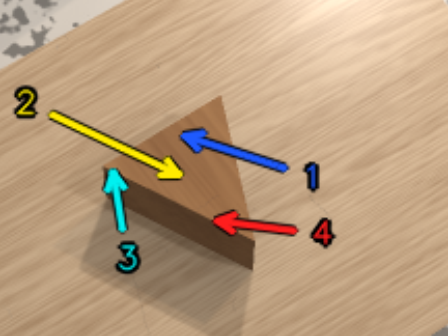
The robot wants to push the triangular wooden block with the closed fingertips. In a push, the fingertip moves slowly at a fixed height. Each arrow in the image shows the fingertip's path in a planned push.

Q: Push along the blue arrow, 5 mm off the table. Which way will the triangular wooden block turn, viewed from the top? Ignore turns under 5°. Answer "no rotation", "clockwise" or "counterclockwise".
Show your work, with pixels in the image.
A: The push goes from [284, 167] to [184, 135].
In the image, it goes mostly left.
The center of mass is at [192, 182]. Projected to the push's height, it's at [192, 191].
The push's line passes above the center of mass.
Pushing left, above the center of mass, turns it counterclockwise.
Answer: counterclockwise
